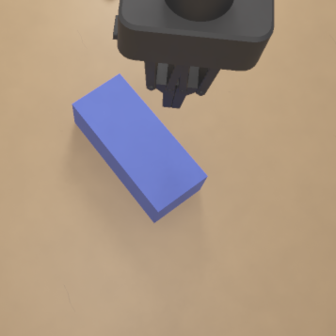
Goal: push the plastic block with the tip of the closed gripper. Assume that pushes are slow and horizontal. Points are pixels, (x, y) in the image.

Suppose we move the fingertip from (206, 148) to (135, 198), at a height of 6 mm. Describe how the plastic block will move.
It slides, and turns clockwise by about 55° (seen from above).
